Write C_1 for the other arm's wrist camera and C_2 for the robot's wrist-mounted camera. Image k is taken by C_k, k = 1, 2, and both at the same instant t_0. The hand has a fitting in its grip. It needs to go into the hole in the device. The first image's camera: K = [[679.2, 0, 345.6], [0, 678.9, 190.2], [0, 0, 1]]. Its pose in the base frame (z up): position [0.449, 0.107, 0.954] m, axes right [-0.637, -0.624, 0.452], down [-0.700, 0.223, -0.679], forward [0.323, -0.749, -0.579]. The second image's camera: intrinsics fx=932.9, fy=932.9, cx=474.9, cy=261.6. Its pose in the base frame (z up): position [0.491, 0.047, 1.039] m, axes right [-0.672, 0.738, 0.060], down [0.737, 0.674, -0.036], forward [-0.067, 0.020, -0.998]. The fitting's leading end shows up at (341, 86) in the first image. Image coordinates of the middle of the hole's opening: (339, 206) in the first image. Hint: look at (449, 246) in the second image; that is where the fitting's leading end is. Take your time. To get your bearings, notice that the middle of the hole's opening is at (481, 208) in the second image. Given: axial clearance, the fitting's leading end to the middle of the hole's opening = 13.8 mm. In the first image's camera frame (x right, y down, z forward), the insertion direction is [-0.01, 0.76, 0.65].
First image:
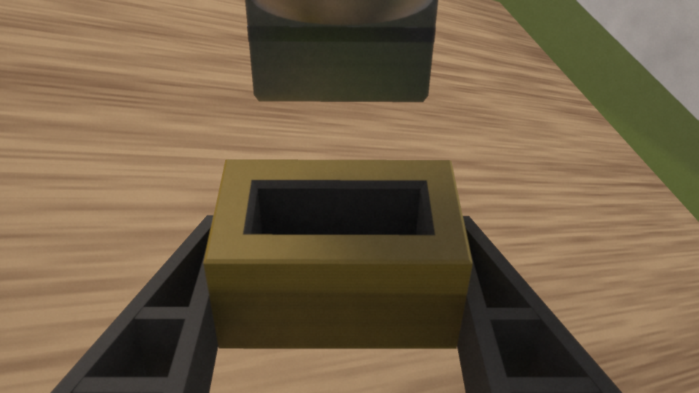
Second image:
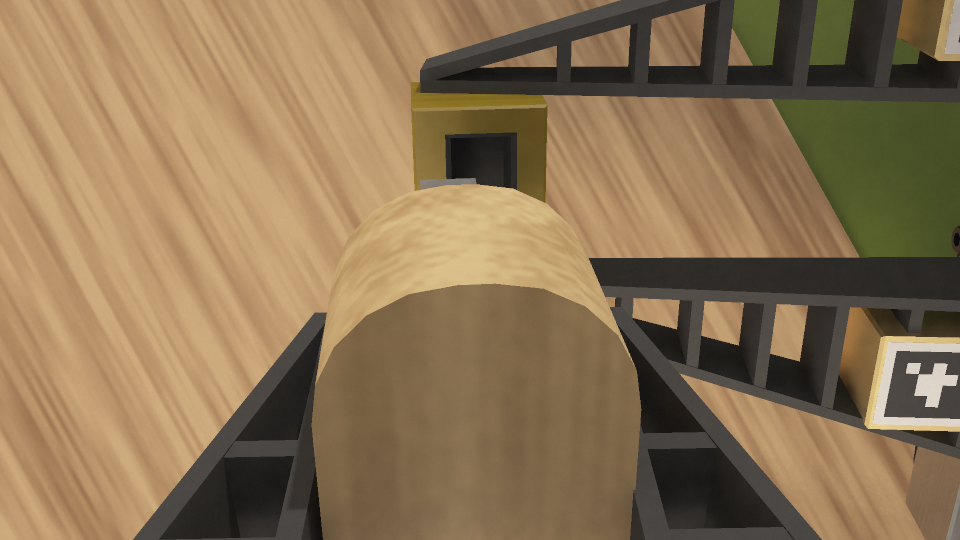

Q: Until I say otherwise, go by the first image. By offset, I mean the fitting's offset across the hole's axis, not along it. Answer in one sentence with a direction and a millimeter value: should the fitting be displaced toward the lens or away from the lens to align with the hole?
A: It should be displaced 5.3 mm toward the lens.
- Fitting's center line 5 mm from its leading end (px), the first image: (341, 47)
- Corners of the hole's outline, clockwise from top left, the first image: (257, 183), (421, 184), (427, 230), (250, 230)
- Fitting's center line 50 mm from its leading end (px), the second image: (474, 483)
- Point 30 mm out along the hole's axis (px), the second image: (500, 300)
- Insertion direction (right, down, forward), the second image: [-0.07, -0.41, 0.91]
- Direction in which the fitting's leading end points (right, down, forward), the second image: [-0.07, -0.41, 0.91]
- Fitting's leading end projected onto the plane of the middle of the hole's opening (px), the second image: (445, 208)
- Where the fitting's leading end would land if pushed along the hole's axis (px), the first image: (340, 178)
